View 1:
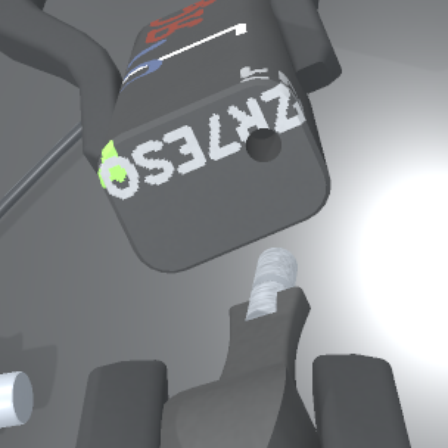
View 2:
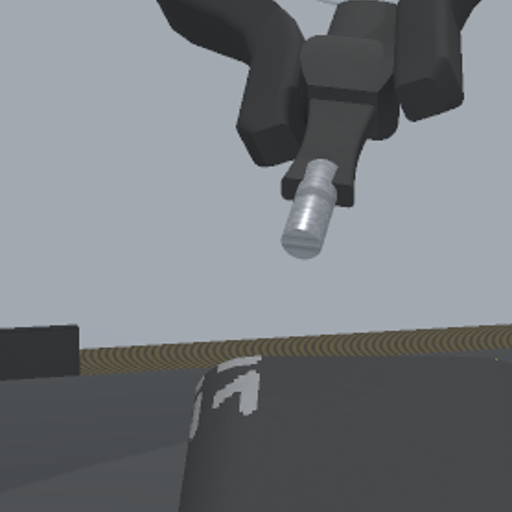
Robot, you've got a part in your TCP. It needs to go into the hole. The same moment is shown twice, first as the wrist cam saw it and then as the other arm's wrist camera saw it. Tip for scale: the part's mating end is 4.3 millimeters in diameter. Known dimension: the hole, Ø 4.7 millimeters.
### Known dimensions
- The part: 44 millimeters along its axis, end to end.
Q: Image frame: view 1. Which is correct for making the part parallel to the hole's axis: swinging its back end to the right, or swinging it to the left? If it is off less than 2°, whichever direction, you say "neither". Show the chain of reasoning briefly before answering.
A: Tip at (277, 264)
20 mm back along its center line: (255, 391)
If it were straight, that would be at (290, 378)
The difference has a component of 36.5 px to the left
At about 11.51 px/mm, that's 36.5 / 11.51 = 3.2 mm
Its back end leans asin(3.2 / 20) = 9° that way, so its tip points to the right
=> right
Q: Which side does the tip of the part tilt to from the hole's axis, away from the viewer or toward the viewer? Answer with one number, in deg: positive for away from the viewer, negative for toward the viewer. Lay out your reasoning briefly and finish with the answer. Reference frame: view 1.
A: Tip at (277, 264)
20 mm back along its center line: (255, 391)
If it were straight, that would be at (290, 378)
The difference has a component of 10.8 px away from the viewer
At about 10.59 px/mm, that's 10.8 / 10.59 = 1.0 mm
Its back end leans asin(1.0 / 20) = 3° that way, so its tip points toward the viewer
=> -3
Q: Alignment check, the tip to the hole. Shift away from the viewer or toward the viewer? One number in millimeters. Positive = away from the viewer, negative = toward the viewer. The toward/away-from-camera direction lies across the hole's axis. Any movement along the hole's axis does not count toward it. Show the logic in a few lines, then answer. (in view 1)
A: View 1: tip at (277, 264), hole at (263, 145)
View 2: tip at (301, 244), hole at (274, 421)
Let g be the gap along the axis, d the offset away from view 1's camera, and s the offset to the right in view 1
s ≈ 0.1 mm
In view 1 it looks 12.4 mm out along the axis: 0.37 g + 0.93 d = 12.4
In view 2 it looks 17.3 mm out along the axis: 0.78 g - 0.58 d - 0.24 s = 17.3
Solving: g = 24.8 mm, d = 3.5 mm
=> -3.5
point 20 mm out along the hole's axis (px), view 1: (271, 213)
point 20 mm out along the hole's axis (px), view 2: (287, 254)
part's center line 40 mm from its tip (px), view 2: (369, 29)
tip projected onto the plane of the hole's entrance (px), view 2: (287, 446)
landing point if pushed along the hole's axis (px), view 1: (267, 170)
